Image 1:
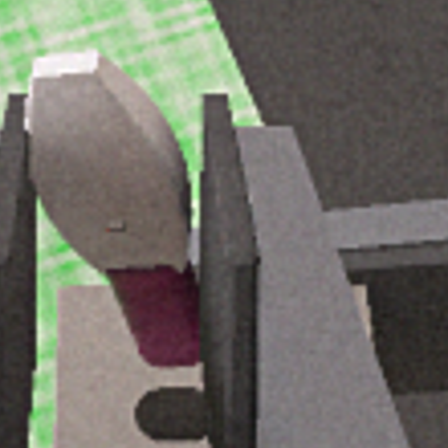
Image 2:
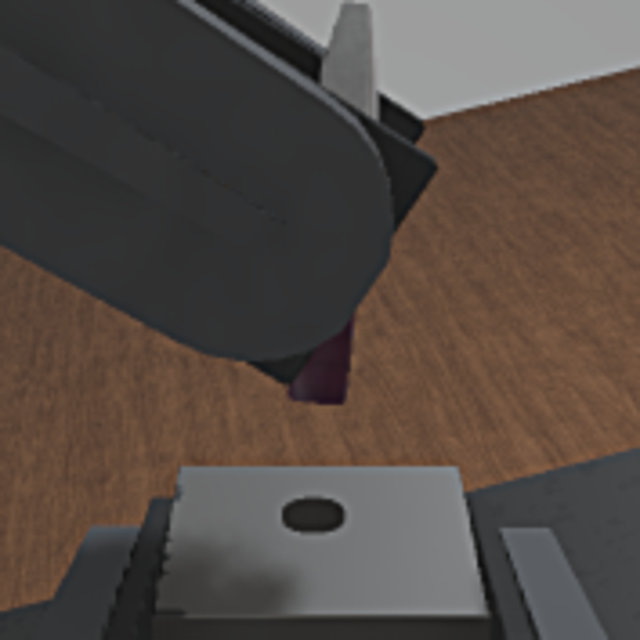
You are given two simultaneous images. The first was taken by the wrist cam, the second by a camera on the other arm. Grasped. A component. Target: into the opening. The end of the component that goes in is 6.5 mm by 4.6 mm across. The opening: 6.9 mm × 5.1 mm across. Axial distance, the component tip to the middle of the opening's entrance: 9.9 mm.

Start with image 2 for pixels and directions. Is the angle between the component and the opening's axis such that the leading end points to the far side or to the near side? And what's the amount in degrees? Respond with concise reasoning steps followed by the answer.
If it were straight, the component would be seen about 69° from end-on
It's seen about 85° from end-on
Its back end leans 85 - 69 = 16° to the far side, so its leading end points to the near side
Final answer: Near side, 16 deg
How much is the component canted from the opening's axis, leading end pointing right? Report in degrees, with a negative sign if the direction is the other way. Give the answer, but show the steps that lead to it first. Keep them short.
Leading end at [316, 400]
30 mm back along its center line: [356, 19]
If it were straight, that would be at [317, 17]
The difference has a component of 40.4 px right
At about 13.24 px/mm, that's 40.4 / 13.24 = 3.1 mm
Its back end leans asin(3.1 / 30) = 6° that way, so its leading end points left
Final answer: -6
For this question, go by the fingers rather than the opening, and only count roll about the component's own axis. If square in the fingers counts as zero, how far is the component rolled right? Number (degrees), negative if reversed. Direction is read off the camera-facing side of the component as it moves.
-9
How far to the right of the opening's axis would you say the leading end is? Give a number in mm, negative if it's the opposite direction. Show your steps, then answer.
Leading end at [316, 400], opening at [313, 515]
Gap along the axis ≈ 9.9 mm
Pushed straight in, it lands at [316, 515]
Its miss has a component of 2.6 px right
Scale that way ≈ 12.36 px/mm
Offset = 2.6 / 12.36 = 0.2 mm
Final answer: 0.2
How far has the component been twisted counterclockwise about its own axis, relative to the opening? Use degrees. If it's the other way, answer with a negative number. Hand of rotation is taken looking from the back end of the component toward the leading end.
-8
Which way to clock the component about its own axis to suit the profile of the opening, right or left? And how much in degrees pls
Right, 8 deg
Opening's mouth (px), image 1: [176, 414]
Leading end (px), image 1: [179, 344]
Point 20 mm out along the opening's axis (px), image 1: [182, 271]
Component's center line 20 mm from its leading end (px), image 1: [109, 171]
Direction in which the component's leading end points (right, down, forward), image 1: [0.26, 0.77, 0.59]
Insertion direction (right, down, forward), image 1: [-0.02, 0.73, 0.68]
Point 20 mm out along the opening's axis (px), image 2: [314, 278]
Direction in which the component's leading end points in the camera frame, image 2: [-0.11, 0.99, 0.05]
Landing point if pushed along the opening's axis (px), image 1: [176, 412]
